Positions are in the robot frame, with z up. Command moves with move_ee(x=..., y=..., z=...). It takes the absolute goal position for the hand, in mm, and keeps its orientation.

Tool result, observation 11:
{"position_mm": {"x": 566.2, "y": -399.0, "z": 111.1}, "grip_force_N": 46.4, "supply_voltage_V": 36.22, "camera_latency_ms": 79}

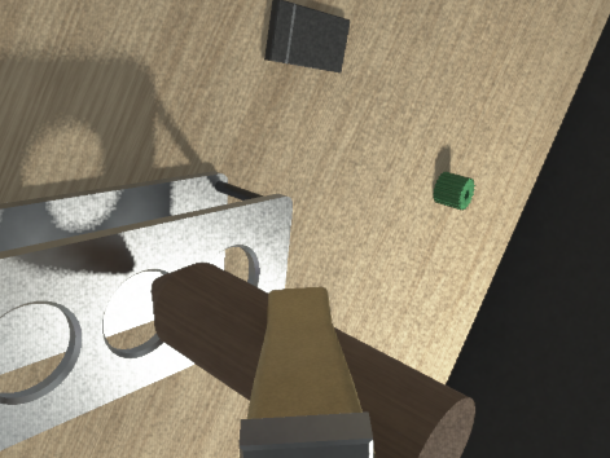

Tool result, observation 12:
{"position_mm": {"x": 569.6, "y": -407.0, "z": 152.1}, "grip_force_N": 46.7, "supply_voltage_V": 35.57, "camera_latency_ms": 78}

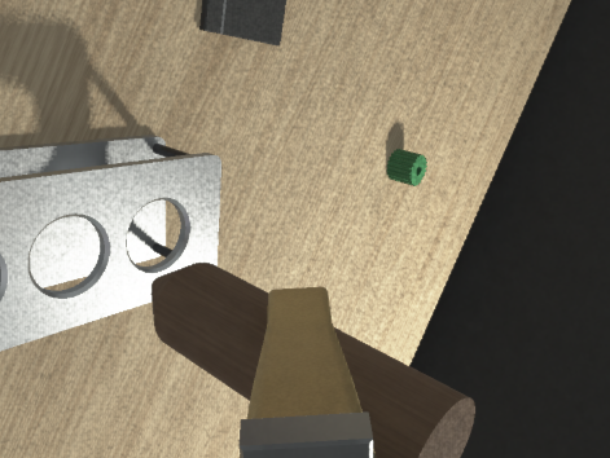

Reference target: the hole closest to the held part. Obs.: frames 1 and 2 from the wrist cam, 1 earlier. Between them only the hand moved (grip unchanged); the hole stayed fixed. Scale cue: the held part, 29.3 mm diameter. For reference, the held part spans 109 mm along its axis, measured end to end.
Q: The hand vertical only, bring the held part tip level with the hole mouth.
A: move_ee(x=569.6, y=-407.0, z=104.6)
